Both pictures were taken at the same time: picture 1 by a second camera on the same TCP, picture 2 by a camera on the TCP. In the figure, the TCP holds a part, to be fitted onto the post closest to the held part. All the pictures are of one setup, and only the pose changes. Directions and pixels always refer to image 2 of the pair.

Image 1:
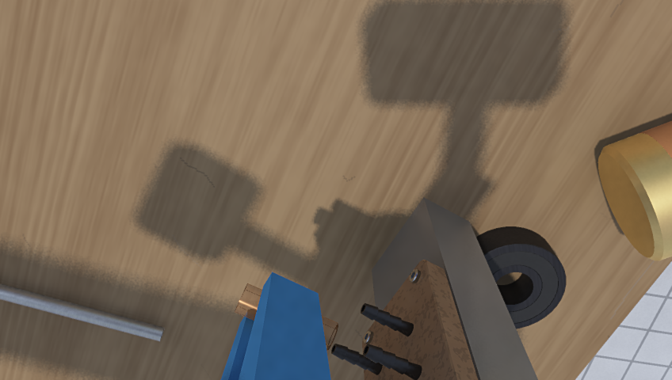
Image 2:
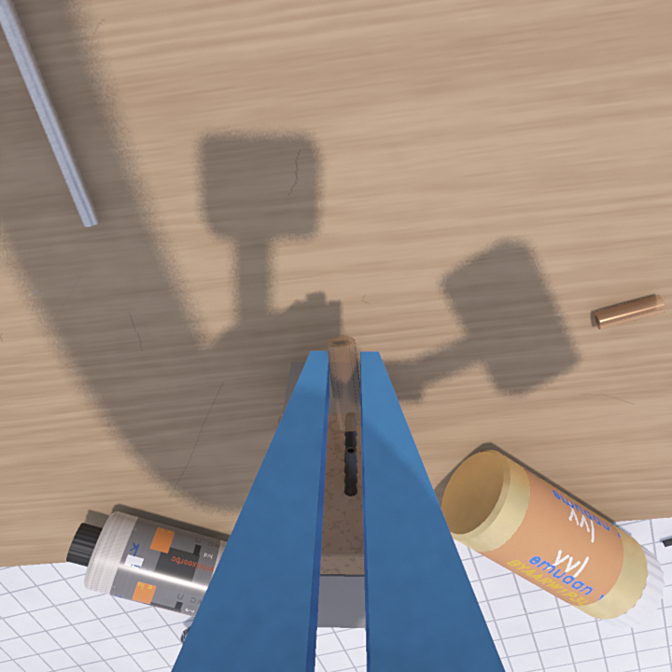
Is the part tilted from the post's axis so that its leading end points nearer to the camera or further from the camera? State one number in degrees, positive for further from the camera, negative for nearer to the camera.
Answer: -8
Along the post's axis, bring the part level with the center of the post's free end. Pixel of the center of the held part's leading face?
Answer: (351,453)
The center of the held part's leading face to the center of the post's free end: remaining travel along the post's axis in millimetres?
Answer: 10.3 mm

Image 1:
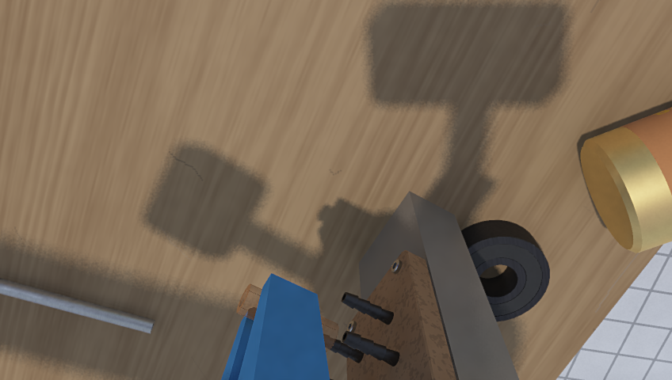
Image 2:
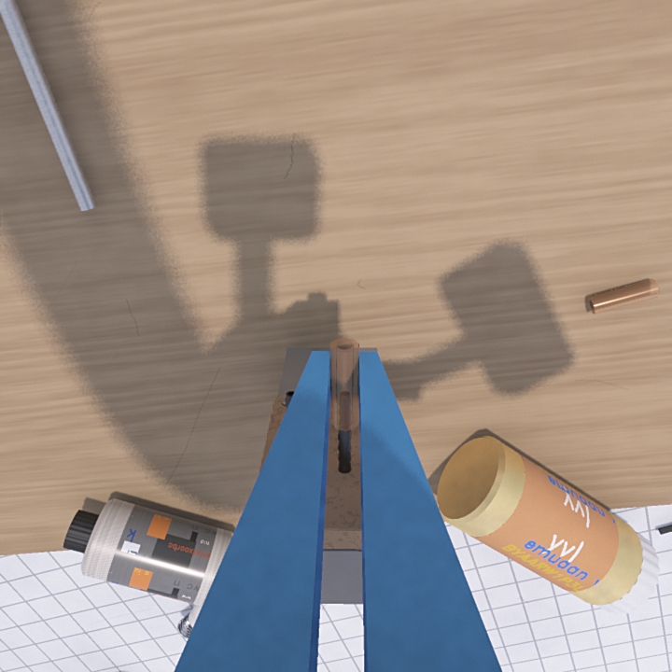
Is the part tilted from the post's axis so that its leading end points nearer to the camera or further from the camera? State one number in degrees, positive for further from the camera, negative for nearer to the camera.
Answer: 0
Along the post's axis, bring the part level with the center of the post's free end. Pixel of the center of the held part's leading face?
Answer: (345,434)
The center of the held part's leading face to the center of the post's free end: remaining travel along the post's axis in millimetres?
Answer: 4.1 mm
